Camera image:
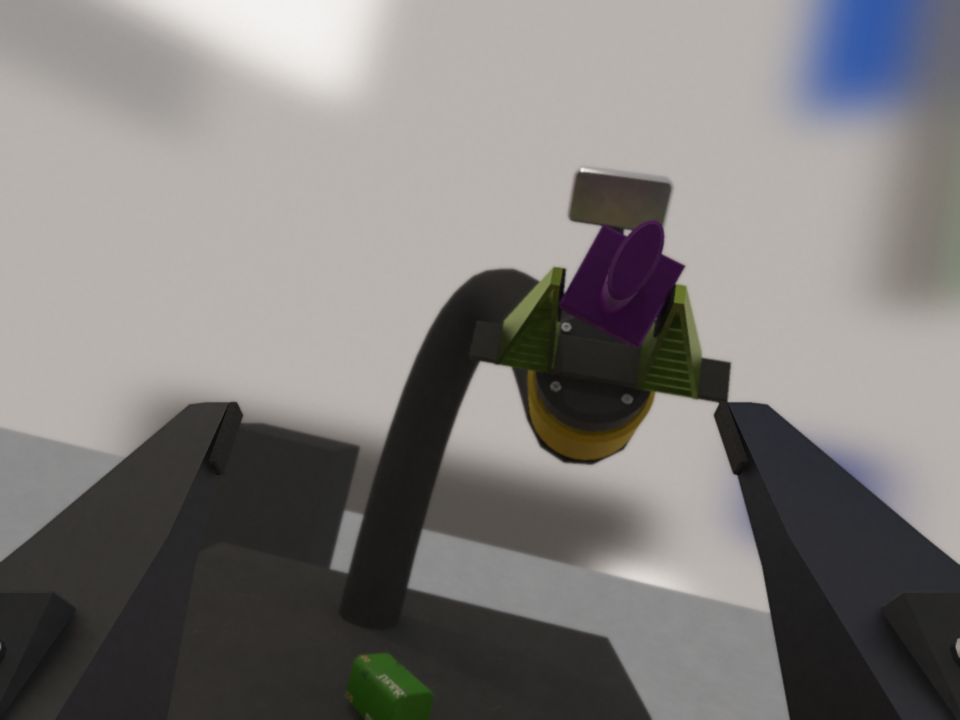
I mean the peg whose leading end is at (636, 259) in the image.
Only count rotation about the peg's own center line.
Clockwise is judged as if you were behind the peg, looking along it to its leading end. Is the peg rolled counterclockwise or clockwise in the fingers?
Counterclockwise
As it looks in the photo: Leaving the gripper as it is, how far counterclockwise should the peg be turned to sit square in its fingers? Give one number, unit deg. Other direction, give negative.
19
